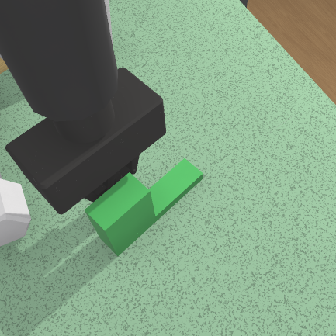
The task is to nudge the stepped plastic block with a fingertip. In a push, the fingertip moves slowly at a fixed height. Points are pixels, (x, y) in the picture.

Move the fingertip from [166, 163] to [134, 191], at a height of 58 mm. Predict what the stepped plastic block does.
It slides along with almost no turn.
